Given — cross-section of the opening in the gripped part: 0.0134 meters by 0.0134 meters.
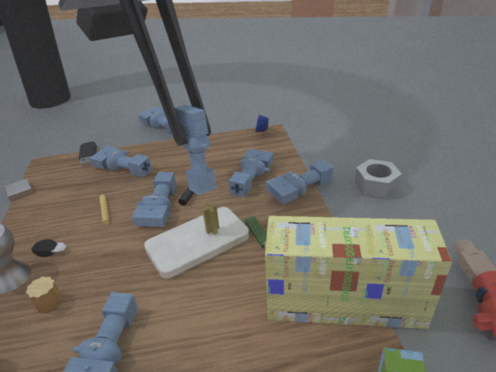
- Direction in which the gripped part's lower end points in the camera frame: [0.11, 0.89, 0.44]
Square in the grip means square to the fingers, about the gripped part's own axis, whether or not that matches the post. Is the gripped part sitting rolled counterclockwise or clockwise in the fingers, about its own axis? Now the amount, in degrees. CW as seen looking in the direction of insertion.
Clockwise, 4°
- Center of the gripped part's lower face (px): (202, 188)
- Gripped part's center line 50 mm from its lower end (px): (193, 133)
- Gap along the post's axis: 13.9 mm
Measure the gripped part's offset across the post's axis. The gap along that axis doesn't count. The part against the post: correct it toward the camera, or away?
toward the camera
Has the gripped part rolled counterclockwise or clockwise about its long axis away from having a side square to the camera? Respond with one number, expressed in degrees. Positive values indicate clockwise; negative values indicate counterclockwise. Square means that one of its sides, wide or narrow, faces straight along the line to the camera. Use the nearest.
-27
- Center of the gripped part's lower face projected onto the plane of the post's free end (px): (204, 201)
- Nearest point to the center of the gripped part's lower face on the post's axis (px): (207, 192)
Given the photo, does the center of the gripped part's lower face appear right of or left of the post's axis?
Left
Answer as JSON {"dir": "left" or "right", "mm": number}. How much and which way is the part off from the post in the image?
{"dir": "left", "mm": 3.1}
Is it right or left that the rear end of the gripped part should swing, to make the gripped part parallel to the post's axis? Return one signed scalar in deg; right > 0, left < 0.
+1
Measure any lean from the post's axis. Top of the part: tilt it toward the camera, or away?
Toward
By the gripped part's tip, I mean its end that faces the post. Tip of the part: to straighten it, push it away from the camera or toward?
Away
